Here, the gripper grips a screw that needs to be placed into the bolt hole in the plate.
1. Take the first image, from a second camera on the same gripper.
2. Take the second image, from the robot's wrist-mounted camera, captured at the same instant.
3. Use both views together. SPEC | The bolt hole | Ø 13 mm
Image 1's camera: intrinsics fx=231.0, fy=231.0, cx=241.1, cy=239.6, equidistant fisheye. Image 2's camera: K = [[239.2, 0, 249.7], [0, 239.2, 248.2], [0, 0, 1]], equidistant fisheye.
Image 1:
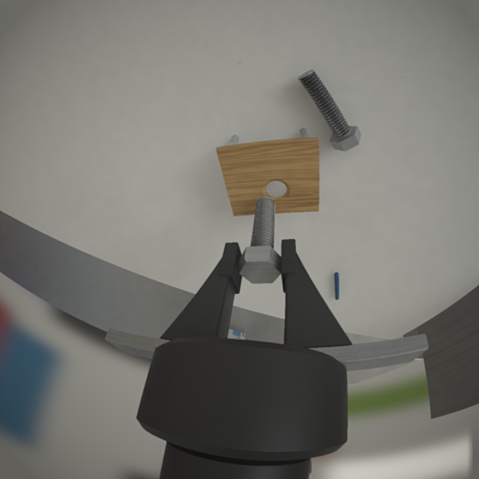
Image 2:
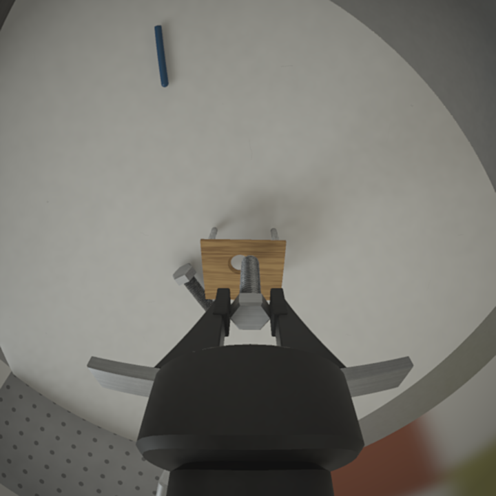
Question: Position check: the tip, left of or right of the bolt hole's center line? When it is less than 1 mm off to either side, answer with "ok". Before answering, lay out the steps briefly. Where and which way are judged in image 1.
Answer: Tip at [265, 204], bolt hole at [276, 190]
Gap along the axis ≈ 6.3 mm
Pushed straight in, it lands at [266, 198]
Its miss has a component of 9.9 px left
Scale that way ≈ 1.59 px/mm
Offset = 9.9 / 1.59 = 6.2 mm
Final answer: Left
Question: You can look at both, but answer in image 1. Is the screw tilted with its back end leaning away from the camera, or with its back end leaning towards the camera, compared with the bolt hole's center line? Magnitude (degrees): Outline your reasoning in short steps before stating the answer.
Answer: If it were straight, the screw would be seen about 36° from end-on
It's seen about 36° from end-on
Its back end leans 36 - 36 = 0°
Final answer: 0°
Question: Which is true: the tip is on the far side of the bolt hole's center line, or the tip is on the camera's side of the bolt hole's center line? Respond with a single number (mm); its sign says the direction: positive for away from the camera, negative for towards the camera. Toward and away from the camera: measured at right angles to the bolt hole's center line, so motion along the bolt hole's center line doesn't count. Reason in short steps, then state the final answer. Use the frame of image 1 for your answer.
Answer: Image 1: tip at [265, 204], bolt hole at [276, 190]
Image 2: tip at [250, 262], bolt hole at [239, 264]
Let g be the gap along the axis, d the offset away from image 1's camera, and s the offset to the right in image 1
s ≈ -6.2 mm
In image 1 it looks 8.2 mm out along the axis: 0.54 g + 0.84 d + 0.03 s = 8.2
In image 2 it looks -1.4 mm out along the axis: 0.52 g - 0.85 d - 0.07 s = -1.4
Solving: g = 6.2 mm, d = 6.0 mm
Final answer: 6.0
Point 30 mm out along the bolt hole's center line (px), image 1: [275, 222]
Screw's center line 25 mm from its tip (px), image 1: [263, 231]
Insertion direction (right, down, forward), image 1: [0.13, -0.70, 0.70]
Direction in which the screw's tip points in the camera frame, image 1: [0.13, -0.70, 0.70]
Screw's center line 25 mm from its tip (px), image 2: [250, 284]
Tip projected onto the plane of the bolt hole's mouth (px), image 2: [250, 258]
